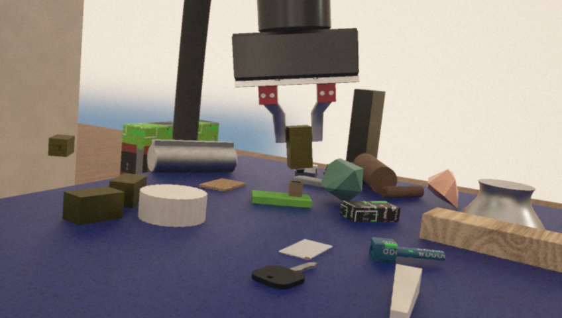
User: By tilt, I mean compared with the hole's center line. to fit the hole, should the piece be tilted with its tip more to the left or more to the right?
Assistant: left
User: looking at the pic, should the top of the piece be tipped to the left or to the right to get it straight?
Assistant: right
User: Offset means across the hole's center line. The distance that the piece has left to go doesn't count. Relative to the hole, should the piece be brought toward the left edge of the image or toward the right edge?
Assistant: It should be brought toward the left edge.
